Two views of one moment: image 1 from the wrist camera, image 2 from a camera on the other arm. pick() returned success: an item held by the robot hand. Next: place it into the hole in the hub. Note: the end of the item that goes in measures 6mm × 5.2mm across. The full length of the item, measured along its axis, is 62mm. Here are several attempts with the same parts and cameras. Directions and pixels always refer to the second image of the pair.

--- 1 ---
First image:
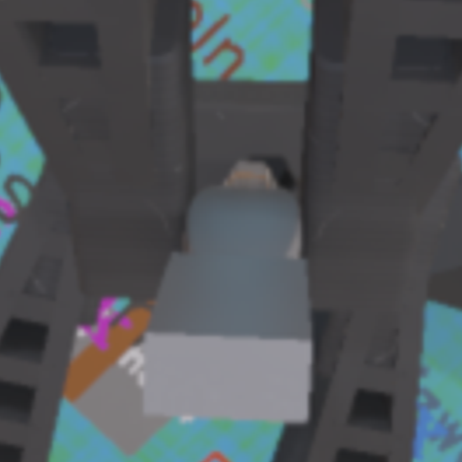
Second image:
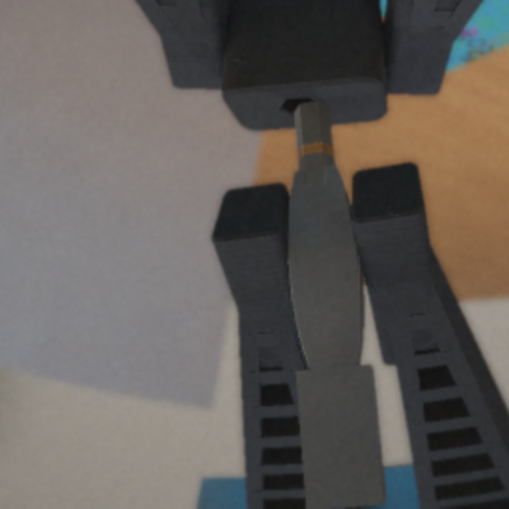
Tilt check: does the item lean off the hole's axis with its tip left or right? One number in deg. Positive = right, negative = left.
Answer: -5
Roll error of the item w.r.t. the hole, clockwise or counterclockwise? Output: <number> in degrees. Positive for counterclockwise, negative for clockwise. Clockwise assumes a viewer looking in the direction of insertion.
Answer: 0
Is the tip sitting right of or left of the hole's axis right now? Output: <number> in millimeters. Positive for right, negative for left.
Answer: +2
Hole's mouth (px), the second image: (300, 107)

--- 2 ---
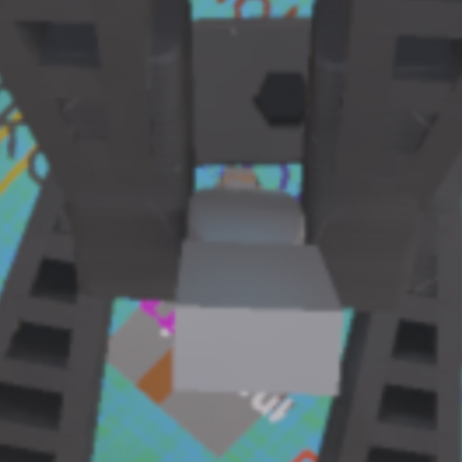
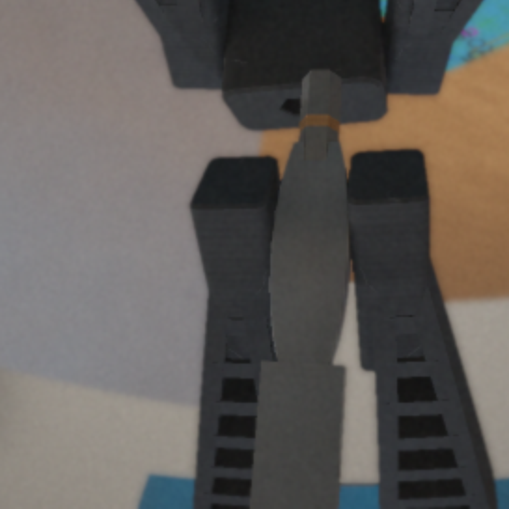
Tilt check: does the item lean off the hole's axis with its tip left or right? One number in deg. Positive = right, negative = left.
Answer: +3
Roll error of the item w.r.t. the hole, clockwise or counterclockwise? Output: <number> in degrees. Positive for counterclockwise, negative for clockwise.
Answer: -4
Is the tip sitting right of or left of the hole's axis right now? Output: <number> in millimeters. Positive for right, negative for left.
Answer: +3
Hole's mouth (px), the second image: (300, 107)

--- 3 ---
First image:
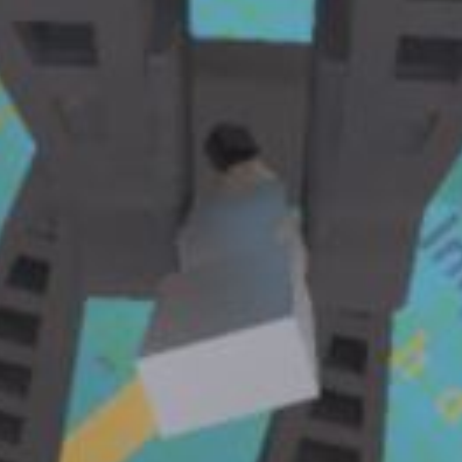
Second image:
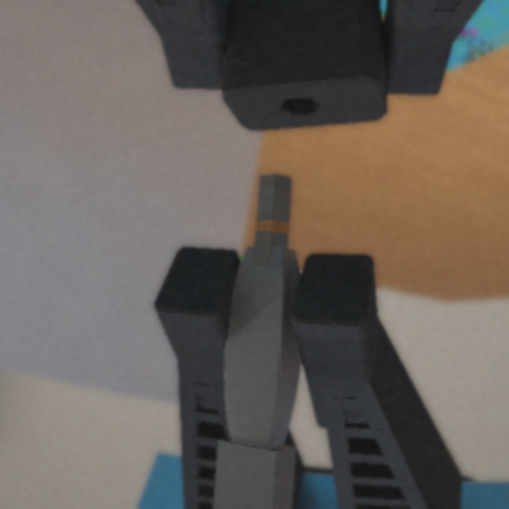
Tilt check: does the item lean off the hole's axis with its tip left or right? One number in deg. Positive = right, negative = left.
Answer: +3
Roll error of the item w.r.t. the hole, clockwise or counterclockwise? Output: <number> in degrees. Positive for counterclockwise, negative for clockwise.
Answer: +19
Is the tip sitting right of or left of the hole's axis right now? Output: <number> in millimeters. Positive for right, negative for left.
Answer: -4
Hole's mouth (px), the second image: (300, 107)

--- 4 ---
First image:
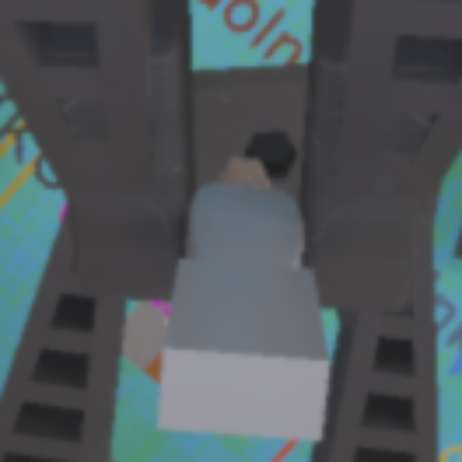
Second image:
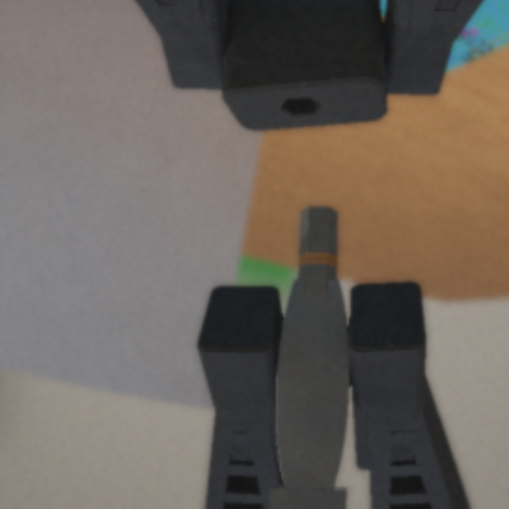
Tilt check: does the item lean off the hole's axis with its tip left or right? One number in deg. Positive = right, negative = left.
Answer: +2
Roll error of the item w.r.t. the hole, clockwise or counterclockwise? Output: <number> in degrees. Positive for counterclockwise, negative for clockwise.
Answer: -8
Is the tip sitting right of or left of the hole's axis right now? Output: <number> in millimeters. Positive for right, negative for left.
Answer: +3
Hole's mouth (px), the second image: (300, 107)

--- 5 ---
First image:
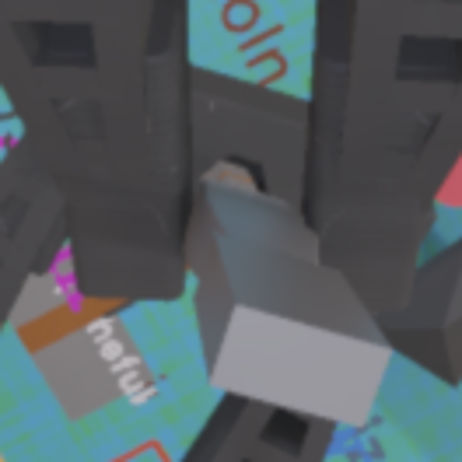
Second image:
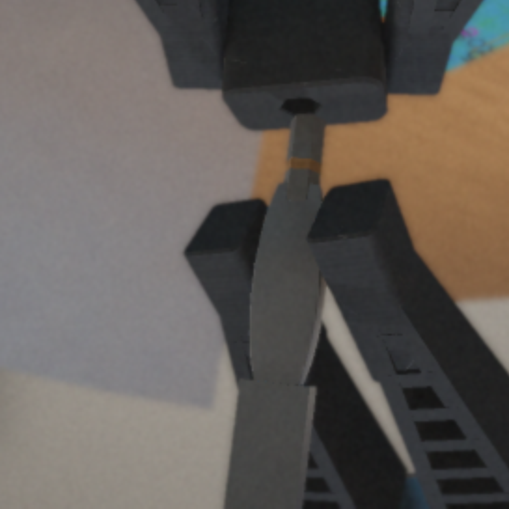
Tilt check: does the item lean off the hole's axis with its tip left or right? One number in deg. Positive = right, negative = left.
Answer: +6
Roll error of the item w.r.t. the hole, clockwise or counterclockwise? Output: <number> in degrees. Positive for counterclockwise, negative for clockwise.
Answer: -1
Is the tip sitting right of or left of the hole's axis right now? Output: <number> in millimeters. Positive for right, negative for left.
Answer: +1
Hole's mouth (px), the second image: (300, 107)
